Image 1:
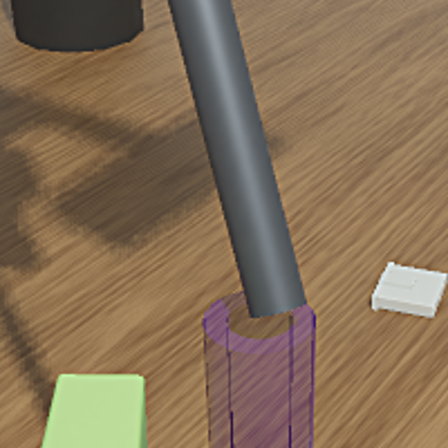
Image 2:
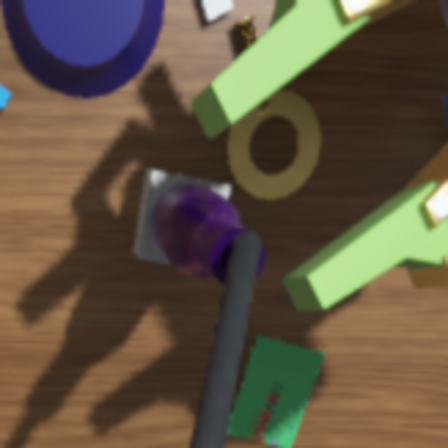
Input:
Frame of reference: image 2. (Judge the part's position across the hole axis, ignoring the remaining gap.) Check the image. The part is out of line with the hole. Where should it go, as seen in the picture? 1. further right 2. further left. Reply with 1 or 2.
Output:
2
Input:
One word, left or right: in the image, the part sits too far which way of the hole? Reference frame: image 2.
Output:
right
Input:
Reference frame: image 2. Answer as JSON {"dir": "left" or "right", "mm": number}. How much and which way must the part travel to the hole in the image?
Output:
{"dir": "left", "mm": 1.5}
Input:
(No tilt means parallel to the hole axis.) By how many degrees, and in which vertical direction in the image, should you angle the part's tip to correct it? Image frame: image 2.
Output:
25° down
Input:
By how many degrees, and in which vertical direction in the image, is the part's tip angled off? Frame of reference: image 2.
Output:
25° up
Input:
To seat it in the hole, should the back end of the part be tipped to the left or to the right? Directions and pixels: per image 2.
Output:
right
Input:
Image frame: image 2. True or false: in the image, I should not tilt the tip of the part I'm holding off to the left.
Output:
False
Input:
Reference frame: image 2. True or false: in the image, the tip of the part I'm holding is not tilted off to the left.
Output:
True
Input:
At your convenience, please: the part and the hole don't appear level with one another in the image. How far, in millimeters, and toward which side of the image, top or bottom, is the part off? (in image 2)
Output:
Toward the top, 3.5 mm
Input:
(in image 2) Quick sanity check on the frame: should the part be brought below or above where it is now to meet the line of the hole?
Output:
Below
